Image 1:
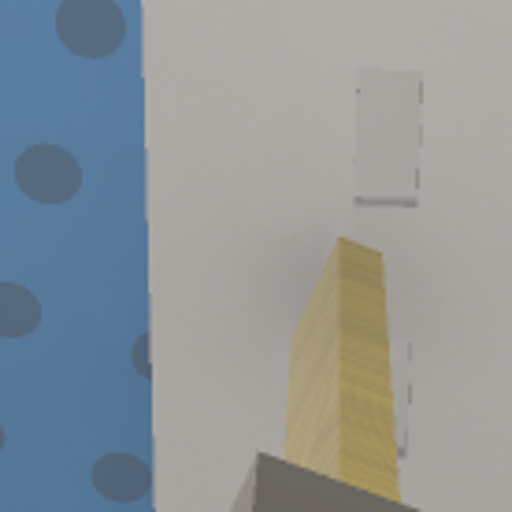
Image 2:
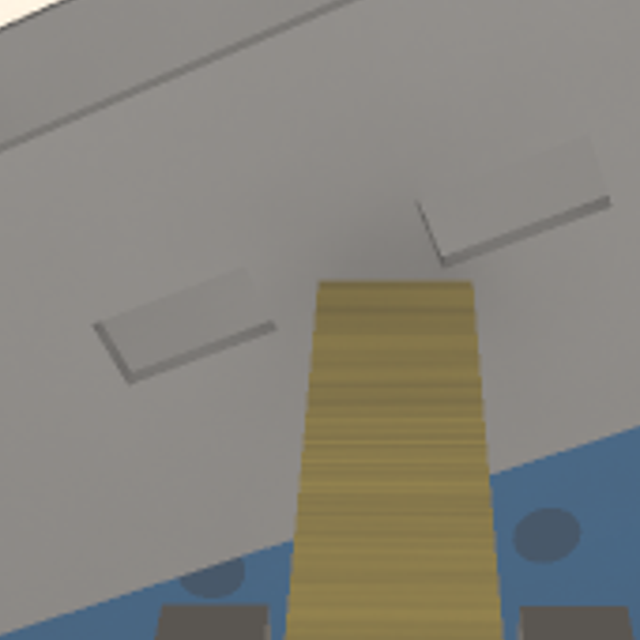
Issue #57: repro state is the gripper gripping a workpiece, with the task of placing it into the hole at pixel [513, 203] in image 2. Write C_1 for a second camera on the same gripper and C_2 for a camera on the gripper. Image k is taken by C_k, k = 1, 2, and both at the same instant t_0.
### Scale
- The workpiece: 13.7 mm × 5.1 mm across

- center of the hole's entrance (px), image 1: x=379, y=399
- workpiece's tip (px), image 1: x=336, y=296
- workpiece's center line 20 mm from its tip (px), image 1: x=336, y=387
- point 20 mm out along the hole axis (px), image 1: x=379, y=501
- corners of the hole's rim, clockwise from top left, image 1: x=350, y=337, x=411, y=339, x=406, y=458, x=347, y=457
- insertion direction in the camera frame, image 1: [0.03, -0.33, 0.94]
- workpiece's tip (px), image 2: x=395, y=306
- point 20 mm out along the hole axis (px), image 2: x=531, y=321
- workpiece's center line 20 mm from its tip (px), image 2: x=394, y=425
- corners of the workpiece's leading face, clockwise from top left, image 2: x=318, y=280, x=472, y=280, x=470, y=332, x=319, y=332
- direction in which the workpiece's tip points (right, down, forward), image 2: [0.01, -0.65, 0.76]
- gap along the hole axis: 0 mm
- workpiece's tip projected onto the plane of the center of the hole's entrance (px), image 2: x=395, y=305
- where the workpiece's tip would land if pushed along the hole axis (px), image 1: x=336, y=295
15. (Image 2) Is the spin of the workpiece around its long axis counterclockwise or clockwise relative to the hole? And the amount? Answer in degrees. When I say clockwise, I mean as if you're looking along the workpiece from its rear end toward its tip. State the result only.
22° clockwise
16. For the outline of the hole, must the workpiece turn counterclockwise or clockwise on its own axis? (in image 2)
counterclockwise
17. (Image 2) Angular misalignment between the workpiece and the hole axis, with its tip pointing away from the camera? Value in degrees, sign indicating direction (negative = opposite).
1
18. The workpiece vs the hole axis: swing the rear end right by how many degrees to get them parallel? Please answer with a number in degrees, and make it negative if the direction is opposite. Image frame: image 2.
0
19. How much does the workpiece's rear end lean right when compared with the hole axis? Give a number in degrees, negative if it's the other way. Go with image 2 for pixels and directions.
0
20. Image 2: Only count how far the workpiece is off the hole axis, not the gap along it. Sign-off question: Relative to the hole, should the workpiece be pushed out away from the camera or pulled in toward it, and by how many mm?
In toward the camera, 8 mm
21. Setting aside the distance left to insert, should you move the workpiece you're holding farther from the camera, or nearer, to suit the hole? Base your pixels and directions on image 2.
Nearer
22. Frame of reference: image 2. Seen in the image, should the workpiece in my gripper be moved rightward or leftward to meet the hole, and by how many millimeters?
Rightward, 11 mm
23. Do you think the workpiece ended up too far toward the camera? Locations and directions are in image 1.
Yes
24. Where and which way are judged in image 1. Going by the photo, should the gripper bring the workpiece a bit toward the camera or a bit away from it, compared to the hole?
A bit away from the camera, 13 mm.
